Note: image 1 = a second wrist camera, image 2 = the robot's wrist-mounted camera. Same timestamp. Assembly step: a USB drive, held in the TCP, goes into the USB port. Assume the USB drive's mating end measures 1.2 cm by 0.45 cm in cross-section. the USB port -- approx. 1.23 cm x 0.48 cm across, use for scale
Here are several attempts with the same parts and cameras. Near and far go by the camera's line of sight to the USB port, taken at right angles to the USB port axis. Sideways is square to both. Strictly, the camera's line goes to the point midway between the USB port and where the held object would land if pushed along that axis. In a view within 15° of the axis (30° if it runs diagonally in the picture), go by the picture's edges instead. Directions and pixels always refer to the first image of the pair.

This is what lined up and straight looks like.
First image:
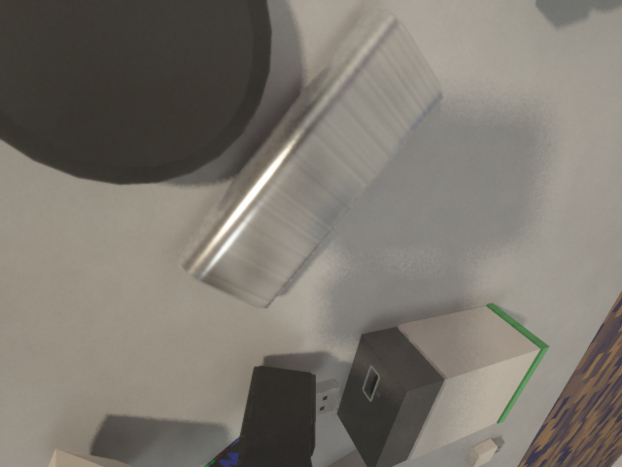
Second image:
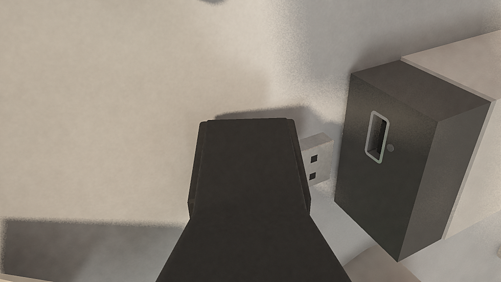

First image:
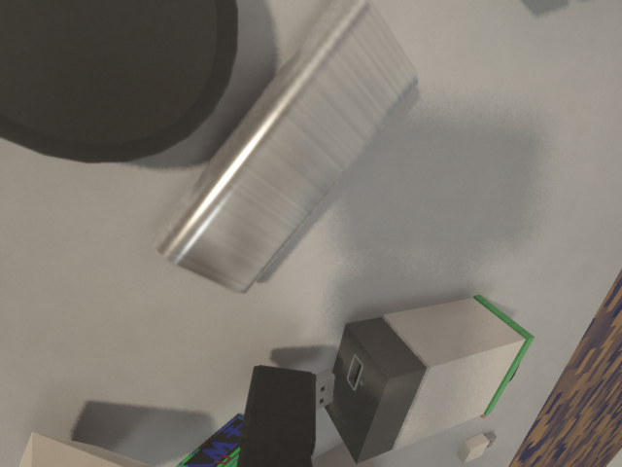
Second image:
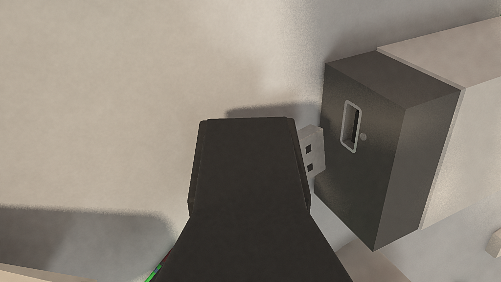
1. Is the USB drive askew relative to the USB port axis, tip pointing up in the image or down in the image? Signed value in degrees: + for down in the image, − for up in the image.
-9

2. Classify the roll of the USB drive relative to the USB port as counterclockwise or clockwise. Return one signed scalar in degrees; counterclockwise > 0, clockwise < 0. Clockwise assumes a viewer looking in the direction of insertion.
+10

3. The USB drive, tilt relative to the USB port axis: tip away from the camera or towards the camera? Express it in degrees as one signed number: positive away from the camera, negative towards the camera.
+6
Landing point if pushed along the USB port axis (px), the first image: [354, 378]

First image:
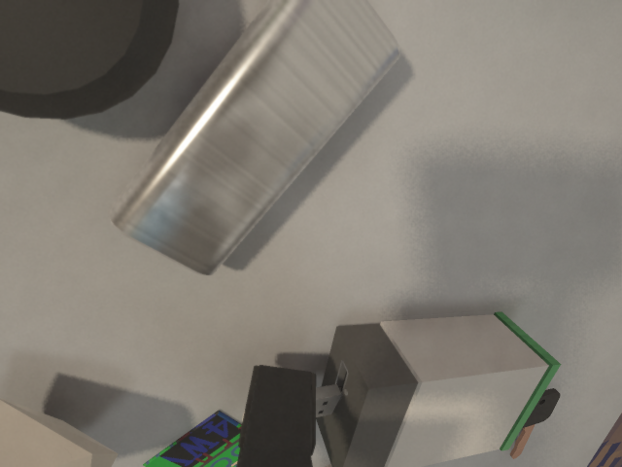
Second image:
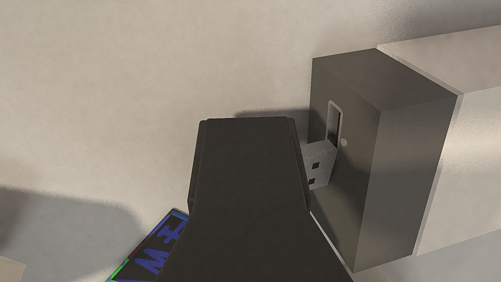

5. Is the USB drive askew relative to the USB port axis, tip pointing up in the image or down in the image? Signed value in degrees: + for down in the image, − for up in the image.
-2

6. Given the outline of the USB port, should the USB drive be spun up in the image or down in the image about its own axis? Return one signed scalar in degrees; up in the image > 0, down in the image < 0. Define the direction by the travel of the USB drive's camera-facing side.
+8

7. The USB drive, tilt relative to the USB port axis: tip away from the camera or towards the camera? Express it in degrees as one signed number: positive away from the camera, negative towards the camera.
+7
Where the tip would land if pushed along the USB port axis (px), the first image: [336, 398]

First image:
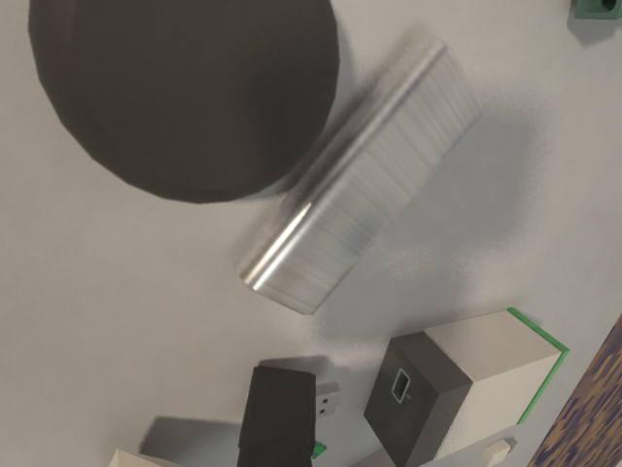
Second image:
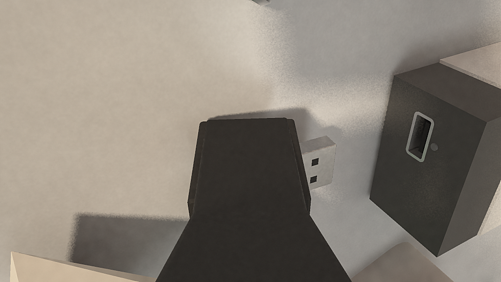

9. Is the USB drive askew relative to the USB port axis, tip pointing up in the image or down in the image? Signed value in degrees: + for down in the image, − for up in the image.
+4

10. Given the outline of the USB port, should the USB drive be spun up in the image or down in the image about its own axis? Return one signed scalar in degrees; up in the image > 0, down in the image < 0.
0

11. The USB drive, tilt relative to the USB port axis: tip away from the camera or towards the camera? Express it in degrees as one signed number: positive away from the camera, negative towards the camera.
-2
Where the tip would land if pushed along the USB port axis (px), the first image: [400, 378]
